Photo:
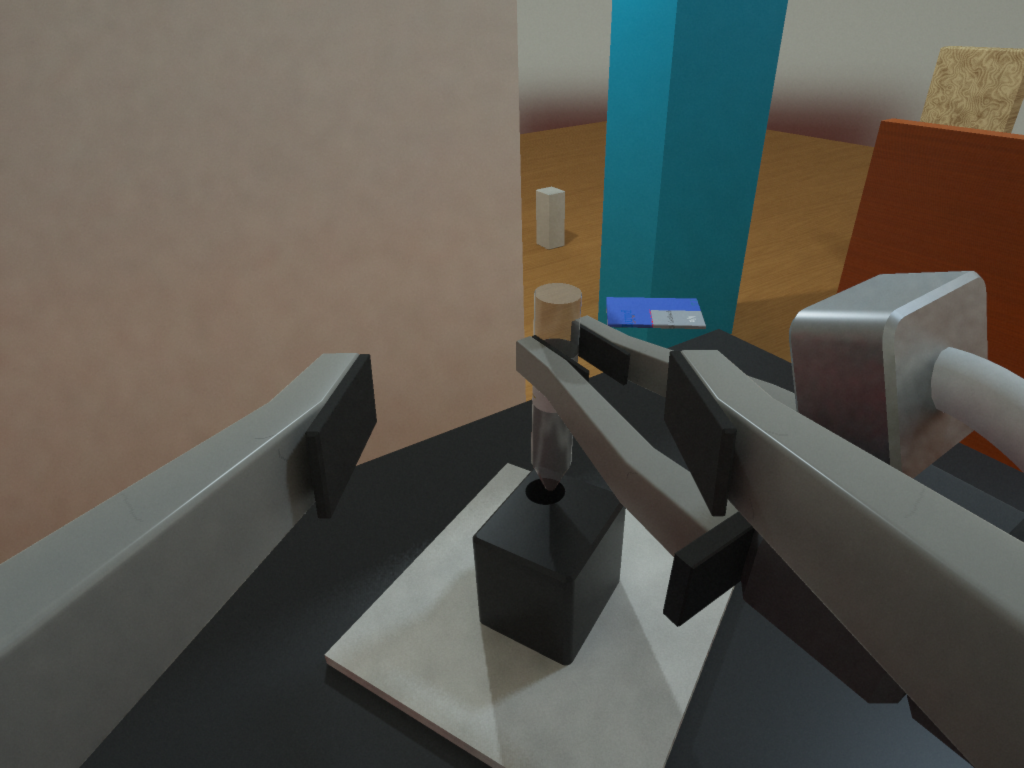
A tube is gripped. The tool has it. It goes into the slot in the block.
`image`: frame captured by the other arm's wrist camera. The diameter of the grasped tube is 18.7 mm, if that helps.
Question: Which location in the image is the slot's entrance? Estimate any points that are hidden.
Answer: (545, 491)

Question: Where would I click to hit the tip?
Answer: (550, 487)

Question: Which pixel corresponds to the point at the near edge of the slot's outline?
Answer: (545, 504)

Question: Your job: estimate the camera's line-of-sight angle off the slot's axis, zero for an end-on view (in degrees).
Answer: 49

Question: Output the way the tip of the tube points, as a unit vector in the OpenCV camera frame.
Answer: [0.00, 0.83, 0.56]

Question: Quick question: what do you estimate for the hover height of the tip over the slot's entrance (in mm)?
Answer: 5

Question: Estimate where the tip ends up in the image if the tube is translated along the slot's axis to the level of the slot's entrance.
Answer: (550, 495)

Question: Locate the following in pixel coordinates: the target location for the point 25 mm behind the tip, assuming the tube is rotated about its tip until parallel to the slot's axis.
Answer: (550, 445)

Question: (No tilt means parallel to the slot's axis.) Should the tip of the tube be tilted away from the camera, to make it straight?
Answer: No

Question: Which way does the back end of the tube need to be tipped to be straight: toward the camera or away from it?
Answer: The back end needs to be tipped away from the camera.

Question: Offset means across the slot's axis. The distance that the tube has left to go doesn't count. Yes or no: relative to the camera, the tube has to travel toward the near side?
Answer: No

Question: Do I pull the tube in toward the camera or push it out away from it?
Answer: Push it out away from the camera, 3 mm.

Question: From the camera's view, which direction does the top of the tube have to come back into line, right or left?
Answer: Left

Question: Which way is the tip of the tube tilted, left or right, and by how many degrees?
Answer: Left, 2 degrees

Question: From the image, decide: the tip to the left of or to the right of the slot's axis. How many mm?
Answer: 2 mm right

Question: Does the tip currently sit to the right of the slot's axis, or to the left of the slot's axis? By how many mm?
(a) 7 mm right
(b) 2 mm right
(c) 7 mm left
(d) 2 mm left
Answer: b

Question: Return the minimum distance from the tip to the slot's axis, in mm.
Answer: 4
